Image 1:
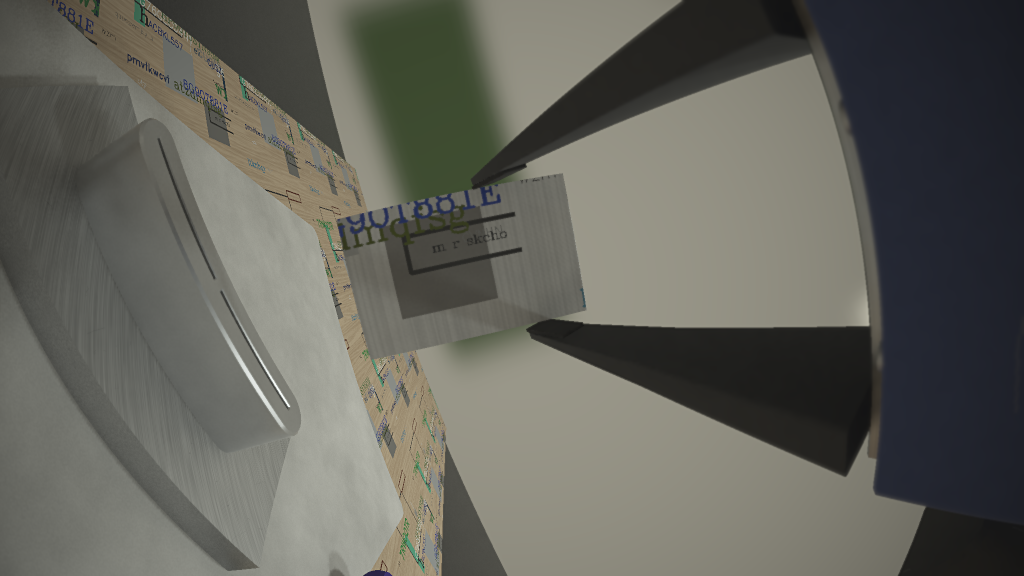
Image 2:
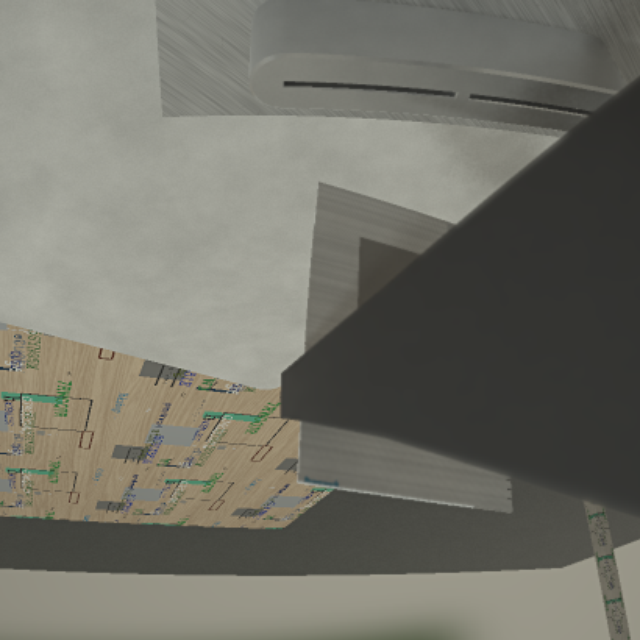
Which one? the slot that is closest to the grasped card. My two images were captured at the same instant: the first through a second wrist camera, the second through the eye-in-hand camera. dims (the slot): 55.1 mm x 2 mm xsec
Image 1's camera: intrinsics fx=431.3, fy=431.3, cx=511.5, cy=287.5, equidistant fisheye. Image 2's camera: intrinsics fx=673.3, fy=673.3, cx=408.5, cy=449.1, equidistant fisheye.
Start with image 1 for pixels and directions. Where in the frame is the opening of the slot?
(255, 353)
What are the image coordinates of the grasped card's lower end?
(352, 291)
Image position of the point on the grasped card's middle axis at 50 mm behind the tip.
(483, 261)
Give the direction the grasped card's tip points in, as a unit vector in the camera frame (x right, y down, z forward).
[-0.97, 0.22, -0.14]
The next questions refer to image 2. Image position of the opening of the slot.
(372, 88)
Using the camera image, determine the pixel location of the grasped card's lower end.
(407, 209)
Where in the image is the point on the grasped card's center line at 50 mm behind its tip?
(410, 359)
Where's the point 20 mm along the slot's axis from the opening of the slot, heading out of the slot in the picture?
(378, 128)
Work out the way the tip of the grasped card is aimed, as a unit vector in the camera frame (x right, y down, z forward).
[-0.02, -0.93, 0.38]
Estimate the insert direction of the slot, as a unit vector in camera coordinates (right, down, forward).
[-0.13, -0.93, 0.35]
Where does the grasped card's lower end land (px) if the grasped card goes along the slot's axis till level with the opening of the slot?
(389, 108)
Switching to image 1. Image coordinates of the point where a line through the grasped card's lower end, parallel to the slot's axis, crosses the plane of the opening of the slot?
(253, 328)
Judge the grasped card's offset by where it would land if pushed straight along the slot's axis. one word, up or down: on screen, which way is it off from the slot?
up
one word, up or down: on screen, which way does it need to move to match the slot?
down
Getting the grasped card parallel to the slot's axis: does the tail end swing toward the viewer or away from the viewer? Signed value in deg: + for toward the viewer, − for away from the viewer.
2
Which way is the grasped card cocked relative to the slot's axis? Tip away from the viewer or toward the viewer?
toward
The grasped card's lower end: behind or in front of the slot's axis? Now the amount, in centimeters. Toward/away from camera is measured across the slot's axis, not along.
behind, 0.52 cm
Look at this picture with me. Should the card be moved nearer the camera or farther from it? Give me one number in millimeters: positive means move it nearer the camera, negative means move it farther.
+5.2 mm
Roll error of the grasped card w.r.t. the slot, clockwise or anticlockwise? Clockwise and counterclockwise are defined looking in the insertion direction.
clockwise
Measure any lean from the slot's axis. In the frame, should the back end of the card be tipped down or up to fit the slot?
up
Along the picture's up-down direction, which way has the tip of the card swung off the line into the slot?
Upward
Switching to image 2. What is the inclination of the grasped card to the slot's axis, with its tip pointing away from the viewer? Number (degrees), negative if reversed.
2
